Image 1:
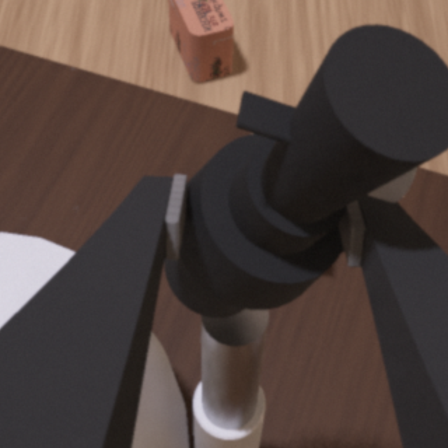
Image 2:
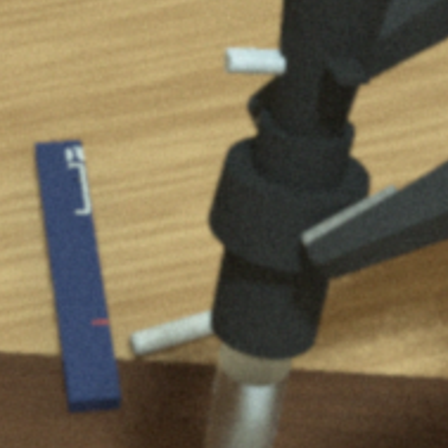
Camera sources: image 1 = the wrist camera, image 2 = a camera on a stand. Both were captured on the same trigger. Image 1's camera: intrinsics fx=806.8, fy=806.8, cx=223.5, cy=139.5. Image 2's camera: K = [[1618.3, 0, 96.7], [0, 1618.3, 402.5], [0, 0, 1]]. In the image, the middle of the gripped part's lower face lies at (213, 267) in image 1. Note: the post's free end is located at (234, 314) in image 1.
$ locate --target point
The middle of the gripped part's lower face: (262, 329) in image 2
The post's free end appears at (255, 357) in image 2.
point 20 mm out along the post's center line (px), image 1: (237, 273)
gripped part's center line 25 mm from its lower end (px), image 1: (251, 230)
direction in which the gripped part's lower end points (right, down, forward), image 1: [-0.31, 0.43, 0.85]
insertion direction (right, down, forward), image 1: [-0.02, 0.62, 0.78]
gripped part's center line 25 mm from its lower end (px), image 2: (284, 228)
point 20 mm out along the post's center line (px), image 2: (265, 303)
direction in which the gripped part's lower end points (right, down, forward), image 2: [-0.12, 0.80, 0.59]
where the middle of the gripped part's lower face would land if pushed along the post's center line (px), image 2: (253, 378)
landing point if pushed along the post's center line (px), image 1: (213, 304)
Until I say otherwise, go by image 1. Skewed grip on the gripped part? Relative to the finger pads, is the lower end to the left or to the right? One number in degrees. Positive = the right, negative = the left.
-17.6
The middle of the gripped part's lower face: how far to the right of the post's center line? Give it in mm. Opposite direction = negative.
-5
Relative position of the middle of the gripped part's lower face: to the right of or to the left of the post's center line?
left
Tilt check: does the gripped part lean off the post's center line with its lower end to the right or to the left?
left
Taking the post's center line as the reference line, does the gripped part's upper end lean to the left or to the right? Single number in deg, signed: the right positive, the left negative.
17.6
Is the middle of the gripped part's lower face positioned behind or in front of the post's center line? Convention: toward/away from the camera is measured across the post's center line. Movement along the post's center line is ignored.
behind
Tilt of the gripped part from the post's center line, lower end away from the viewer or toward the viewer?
away
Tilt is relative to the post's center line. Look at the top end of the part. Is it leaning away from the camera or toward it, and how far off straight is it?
Toward the camera, 10.9 degrees
